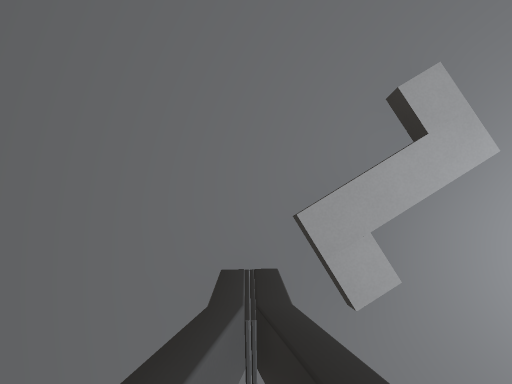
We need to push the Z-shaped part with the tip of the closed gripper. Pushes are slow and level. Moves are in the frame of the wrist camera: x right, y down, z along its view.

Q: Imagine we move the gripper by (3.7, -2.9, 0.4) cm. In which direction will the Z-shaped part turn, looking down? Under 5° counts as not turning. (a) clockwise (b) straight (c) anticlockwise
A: b
